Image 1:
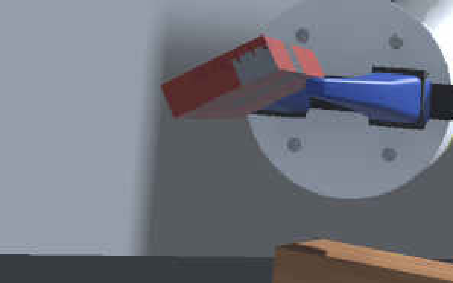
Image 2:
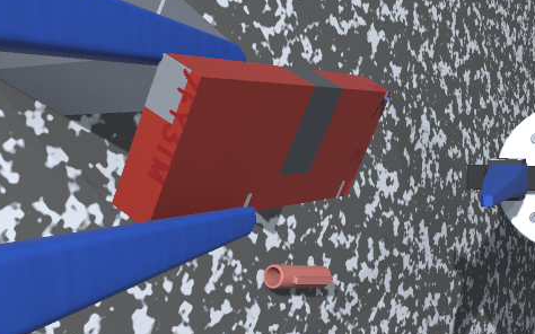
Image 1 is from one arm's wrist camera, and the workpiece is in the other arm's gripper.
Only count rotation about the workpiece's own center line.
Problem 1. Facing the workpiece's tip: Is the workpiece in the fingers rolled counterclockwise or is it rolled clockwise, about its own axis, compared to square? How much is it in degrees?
Counterclockwise, 29 degrees
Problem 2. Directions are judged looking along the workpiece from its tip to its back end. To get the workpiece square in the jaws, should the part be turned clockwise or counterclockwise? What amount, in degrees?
Clockwise, 29 degrees
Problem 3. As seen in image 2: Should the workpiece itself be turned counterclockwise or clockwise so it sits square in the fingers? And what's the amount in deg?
Counterclockwise, 29 degrees
